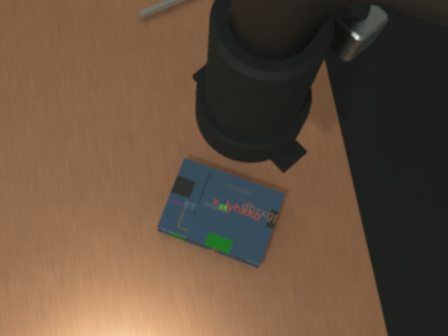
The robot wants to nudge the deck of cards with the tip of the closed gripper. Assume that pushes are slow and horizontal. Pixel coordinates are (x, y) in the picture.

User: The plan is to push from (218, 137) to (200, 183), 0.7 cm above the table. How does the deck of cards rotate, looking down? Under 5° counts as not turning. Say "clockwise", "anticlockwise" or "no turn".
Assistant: anticlockwise
